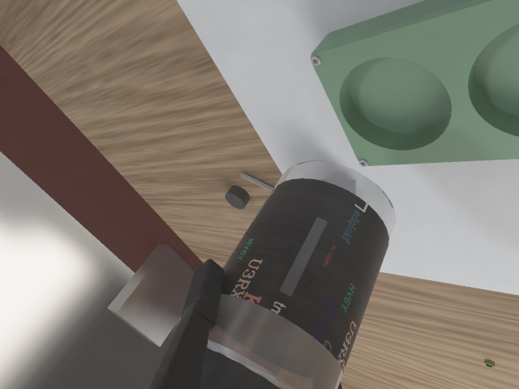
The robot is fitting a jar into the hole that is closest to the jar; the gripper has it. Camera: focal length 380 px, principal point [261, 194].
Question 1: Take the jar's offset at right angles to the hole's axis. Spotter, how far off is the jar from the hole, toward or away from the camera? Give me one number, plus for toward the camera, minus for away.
-3.6 mm
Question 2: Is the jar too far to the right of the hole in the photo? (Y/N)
N
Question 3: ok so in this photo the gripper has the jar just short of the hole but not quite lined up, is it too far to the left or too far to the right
too far to the left
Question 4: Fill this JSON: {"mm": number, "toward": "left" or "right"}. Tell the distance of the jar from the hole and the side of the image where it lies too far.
{"mm": 2.0, "toward": "left"}
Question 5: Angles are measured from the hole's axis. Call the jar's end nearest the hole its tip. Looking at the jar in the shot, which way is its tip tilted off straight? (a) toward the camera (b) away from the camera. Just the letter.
b
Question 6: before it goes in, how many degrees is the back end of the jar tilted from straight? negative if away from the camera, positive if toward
+3°
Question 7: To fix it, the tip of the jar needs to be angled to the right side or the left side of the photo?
It needs to be angled to the right side.
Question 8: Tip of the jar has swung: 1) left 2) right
1
